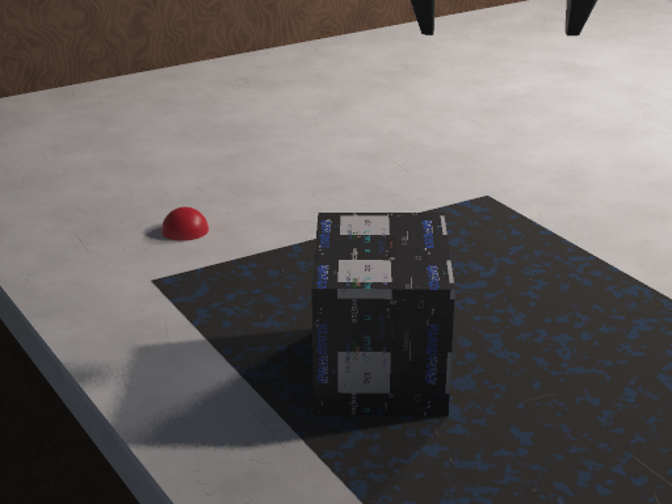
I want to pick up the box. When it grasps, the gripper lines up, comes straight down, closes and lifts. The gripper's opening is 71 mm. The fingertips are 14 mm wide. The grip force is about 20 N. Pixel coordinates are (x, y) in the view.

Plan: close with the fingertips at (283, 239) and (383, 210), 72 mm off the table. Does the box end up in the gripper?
No
